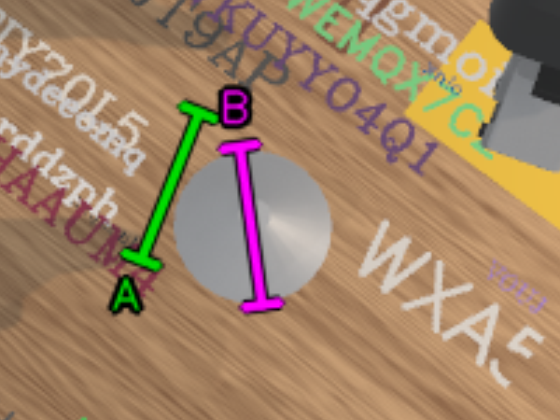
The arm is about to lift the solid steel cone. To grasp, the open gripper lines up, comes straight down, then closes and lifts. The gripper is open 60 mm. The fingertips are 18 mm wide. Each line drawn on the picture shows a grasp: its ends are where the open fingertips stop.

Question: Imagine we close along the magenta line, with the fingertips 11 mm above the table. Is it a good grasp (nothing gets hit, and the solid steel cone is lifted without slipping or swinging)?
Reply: No
